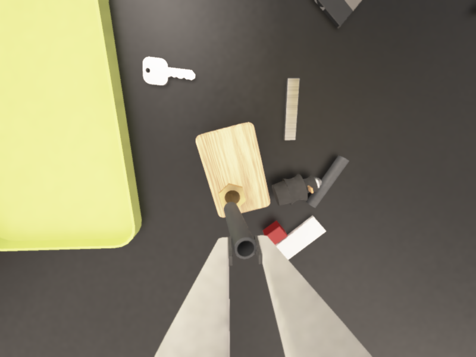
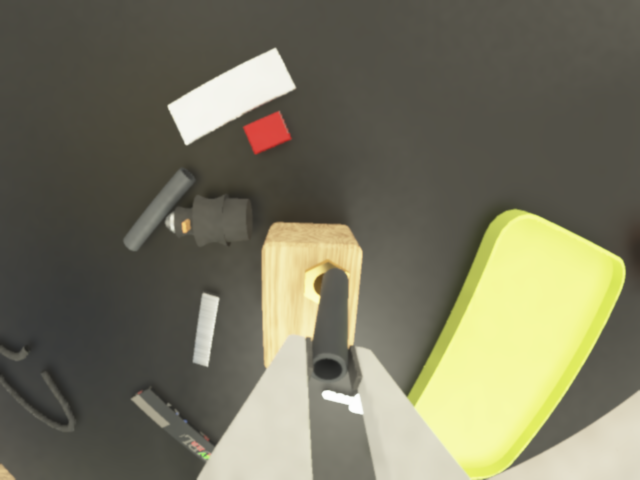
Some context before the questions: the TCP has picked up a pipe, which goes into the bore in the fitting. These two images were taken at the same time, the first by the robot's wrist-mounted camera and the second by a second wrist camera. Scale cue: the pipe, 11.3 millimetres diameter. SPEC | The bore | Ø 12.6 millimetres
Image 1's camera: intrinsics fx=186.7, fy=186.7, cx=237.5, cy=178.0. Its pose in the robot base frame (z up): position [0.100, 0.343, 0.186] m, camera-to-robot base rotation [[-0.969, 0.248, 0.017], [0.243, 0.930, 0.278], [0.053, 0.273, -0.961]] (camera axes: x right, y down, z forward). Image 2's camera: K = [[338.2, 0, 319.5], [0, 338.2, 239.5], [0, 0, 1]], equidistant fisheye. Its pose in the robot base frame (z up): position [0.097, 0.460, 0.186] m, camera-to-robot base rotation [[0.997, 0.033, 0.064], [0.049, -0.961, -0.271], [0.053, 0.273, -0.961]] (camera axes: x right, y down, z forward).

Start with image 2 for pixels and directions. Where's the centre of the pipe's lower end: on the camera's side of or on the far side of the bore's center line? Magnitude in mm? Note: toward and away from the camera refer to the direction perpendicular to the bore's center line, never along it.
4.9 mm to the camera's side
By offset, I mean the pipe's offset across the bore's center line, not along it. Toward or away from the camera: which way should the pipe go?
Away from the camera
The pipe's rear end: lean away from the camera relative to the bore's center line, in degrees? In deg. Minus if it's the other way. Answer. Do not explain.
2
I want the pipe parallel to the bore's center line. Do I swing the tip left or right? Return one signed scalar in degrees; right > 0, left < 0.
-8
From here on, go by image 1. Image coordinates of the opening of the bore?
(232, 197)
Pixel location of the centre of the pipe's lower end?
(230, 208)
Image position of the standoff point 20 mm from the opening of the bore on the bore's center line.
(233, 208)
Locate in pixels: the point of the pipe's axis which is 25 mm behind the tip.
(235, 221)
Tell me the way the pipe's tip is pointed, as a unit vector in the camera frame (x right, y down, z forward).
[-0.16, -0.17, 0.97]
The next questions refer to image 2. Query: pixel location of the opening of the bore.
(326, 285)
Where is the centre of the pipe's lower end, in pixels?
(335, 280)
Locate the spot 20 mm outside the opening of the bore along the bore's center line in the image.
(330, 304)
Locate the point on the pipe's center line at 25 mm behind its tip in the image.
(333, 310)
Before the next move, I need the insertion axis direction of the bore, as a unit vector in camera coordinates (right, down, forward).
[-0.05, -0.27, 0.96]
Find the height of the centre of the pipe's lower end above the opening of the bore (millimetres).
7.8
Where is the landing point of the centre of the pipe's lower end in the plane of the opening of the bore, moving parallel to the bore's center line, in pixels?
(334, 273)
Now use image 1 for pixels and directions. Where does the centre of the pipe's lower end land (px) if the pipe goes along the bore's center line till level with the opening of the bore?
(230, 204)
